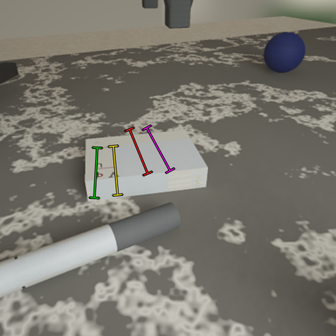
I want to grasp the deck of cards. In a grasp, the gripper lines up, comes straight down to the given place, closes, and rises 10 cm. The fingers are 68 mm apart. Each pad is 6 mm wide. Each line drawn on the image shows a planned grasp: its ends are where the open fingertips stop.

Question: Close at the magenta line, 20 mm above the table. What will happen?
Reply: The fingers miss it, and close on air.
